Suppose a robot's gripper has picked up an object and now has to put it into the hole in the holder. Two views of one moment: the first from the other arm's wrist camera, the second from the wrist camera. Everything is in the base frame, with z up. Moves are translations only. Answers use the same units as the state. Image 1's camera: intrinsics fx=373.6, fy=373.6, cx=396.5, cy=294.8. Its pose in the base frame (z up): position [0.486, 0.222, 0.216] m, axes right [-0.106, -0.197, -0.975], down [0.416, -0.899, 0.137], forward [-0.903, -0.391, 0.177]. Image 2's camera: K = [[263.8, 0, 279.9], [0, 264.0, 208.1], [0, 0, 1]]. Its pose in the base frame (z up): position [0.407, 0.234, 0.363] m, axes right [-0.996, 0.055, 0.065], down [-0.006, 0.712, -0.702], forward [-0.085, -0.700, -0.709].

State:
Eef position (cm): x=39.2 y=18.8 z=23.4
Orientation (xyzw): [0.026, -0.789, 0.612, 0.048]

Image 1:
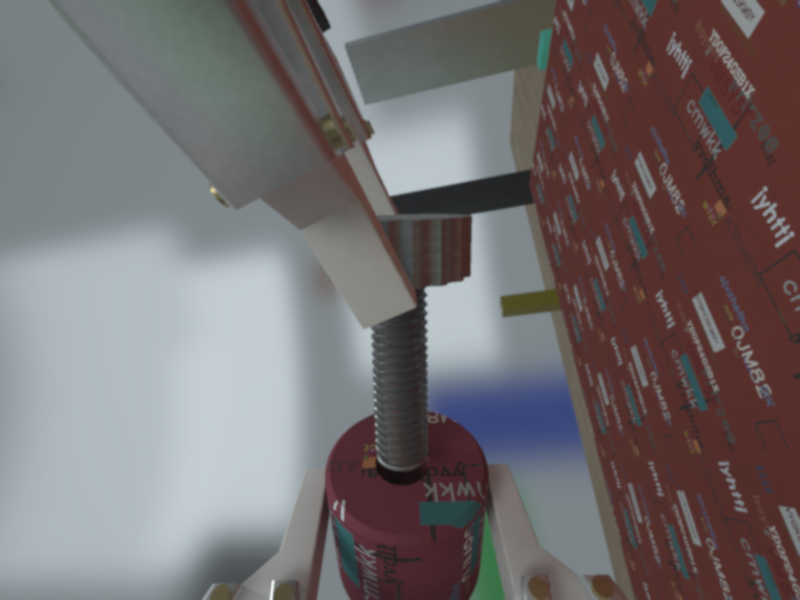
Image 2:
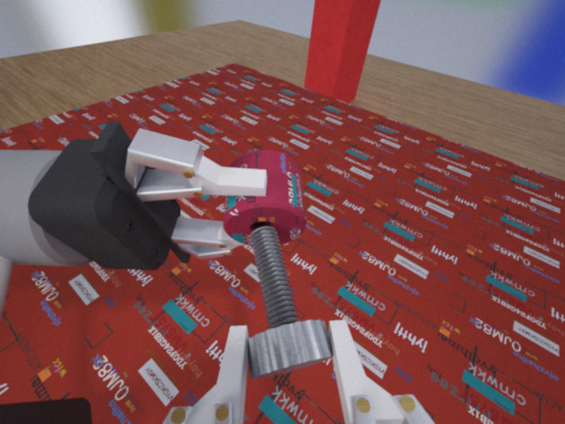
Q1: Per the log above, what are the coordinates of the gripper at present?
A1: x=39.2 y=18.8 z=23.4

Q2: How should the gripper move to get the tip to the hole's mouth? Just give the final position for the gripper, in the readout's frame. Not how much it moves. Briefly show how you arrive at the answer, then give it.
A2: Now at x=39.2 y=18.8 z=23.4
Move by x=0.0 y=-0.3 z=0.1
x: 39.2 + 0.0 = 39.2
y: 18.8 - 0.3 = 18.5
z: 23.4 + 0.1 = 23.5
Final answer: x=39.2 y=18.5 z=23.5
